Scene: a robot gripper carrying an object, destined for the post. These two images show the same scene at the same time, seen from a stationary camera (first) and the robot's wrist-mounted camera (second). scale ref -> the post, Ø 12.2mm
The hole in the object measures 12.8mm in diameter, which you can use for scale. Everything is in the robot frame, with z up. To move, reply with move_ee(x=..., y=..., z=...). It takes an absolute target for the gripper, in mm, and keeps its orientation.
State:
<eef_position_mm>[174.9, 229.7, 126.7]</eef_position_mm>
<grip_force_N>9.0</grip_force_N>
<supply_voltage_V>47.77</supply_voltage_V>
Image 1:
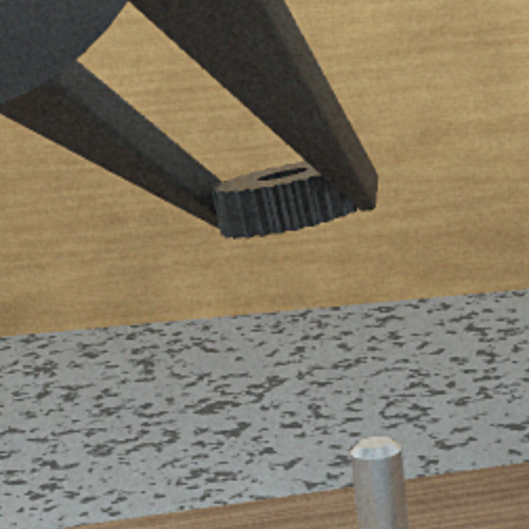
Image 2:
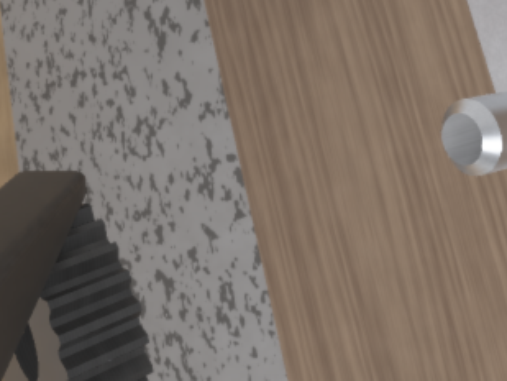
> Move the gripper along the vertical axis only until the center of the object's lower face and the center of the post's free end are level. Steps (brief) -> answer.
Now at [174.9, 229.7, 126.7]
Move by [0.0, 0.0, -47.2]
x: 174.9 + 0.0 = 174.9
y: 229.7 + 0.0 = 229.7
z: 126.7 - 47.2 = 79.5
=> move_ee(x=174.9, y=229.7, z=79.5)
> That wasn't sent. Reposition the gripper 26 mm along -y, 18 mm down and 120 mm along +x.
move_ee(x=294.9, y=203.7, z=108.7)
